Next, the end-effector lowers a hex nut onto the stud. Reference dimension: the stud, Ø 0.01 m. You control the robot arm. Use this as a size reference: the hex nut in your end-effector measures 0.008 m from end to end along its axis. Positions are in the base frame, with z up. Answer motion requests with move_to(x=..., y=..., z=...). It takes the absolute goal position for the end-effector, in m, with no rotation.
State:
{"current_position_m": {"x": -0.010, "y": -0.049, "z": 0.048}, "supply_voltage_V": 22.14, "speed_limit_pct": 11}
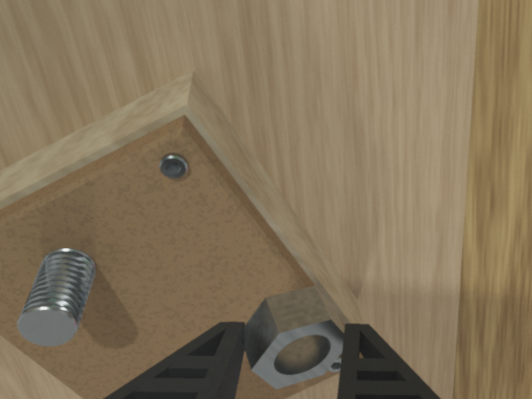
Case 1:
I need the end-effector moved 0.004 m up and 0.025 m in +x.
move_to(x=0.015, y=-0.049, z=0.052)
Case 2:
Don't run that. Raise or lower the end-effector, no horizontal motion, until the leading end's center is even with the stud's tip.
move_to(x=-0.010, y=-0.049, z=0.044)
